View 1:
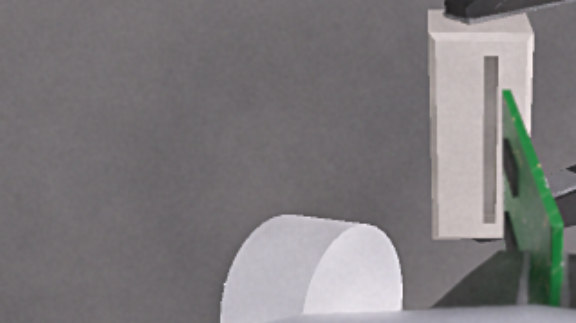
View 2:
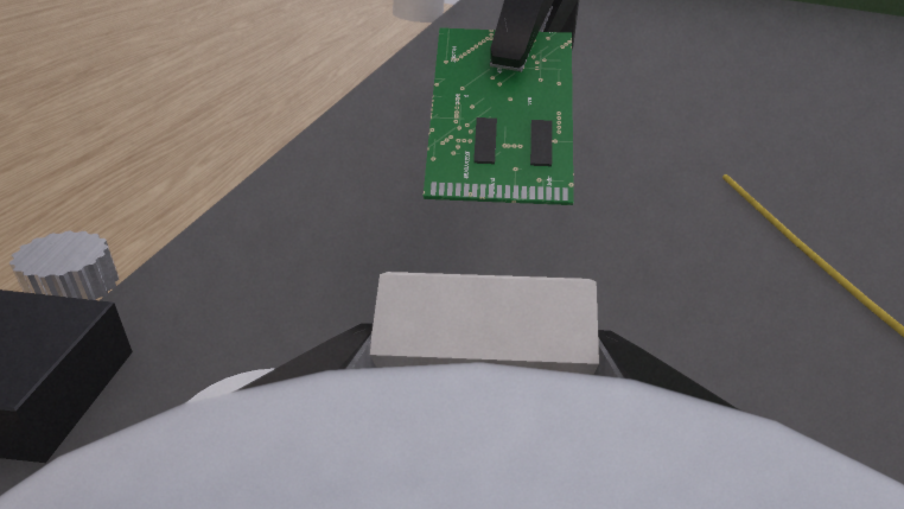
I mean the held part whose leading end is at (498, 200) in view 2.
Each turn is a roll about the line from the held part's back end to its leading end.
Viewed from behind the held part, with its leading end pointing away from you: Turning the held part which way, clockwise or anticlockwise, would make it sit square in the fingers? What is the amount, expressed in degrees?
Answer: clockwise, 1°
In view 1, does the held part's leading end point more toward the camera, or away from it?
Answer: away
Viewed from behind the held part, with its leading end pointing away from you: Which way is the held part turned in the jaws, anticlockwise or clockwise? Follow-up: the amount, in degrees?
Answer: anticlockwise, 1°
